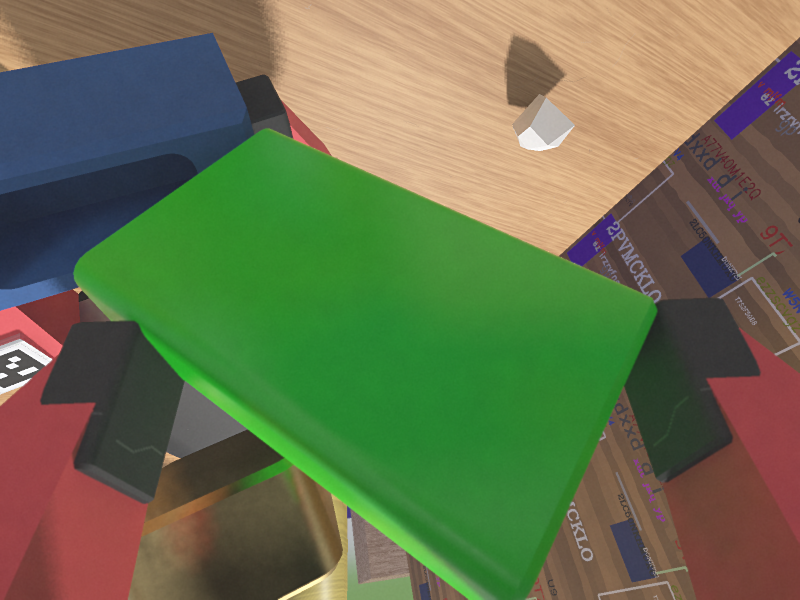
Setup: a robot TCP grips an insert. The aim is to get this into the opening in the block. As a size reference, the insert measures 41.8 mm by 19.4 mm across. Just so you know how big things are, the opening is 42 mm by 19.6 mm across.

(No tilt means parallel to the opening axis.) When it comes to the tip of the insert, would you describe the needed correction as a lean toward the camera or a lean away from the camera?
Toward
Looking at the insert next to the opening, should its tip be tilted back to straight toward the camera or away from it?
Its tip should be tilted back toward the camera.
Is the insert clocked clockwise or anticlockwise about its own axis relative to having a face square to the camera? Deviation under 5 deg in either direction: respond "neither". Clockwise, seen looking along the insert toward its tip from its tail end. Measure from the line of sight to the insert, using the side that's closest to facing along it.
Clockwise
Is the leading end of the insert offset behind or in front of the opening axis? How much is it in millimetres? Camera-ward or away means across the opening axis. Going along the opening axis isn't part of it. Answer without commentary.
In front, 6.4 mm
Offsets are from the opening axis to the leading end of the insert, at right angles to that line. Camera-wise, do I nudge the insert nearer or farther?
farther
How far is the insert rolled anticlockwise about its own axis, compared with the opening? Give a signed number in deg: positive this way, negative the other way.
1.3
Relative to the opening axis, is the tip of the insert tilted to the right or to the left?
Left
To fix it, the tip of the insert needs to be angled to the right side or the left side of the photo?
It needs to be angled to the right side.
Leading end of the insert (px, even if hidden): (199, 226)
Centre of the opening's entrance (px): (88, 224)
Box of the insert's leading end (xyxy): [70, 128, 286, 330]
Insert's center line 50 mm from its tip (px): (441, 367)
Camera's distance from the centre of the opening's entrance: 10.3 cm
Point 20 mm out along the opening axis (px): (94, 305)
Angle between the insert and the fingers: 53.4 deg
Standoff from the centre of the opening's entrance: 10.3 mm
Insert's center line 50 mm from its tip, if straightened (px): (274, 499)
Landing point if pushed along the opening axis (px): (190, 190)
